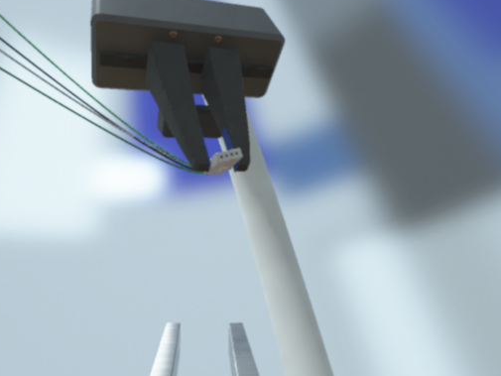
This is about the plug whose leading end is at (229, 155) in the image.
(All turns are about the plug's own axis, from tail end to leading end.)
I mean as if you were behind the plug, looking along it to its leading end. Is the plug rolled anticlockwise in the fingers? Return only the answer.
no

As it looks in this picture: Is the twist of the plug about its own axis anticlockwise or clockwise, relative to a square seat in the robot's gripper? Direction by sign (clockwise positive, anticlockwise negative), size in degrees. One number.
-13

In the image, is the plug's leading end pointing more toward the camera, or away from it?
toward

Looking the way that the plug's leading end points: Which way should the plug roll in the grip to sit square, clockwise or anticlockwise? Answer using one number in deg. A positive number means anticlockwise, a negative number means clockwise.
13
